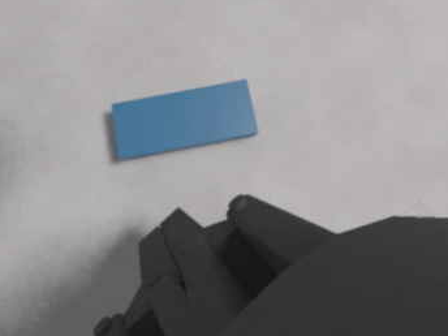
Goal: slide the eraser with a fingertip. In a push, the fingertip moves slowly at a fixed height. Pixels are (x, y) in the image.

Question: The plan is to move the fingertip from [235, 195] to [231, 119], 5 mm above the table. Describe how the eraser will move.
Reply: It slides, and turns counterclockwise by about 35° (seen from above).
